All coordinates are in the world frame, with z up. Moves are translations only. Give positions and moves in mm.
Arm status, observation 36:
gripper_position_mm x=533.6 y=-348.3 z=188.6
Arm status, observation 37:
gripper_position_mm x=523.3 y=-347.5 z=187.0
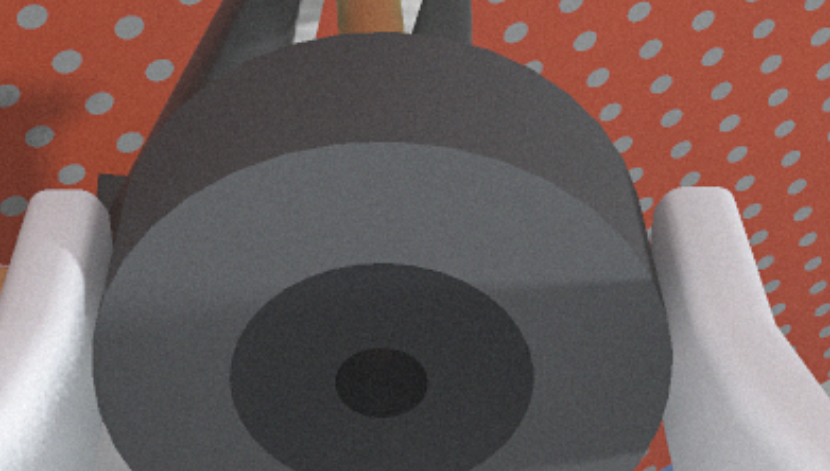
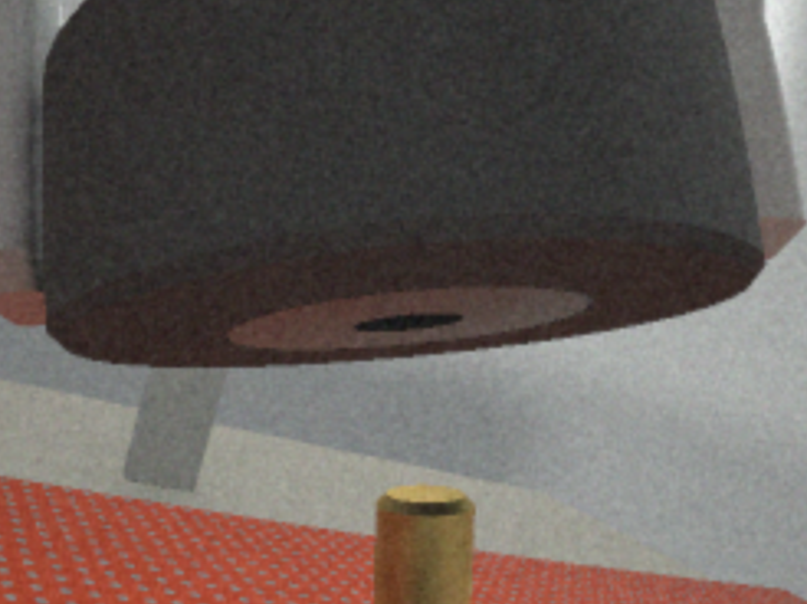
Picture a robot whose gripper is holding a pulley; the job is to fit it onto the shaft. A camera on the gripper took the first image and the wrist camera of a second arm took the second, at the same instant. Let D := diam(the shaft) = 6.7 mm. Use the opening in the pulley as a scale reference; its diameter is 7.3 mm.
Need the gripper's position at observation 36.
x=533.6 y=-348.3 z=188.6
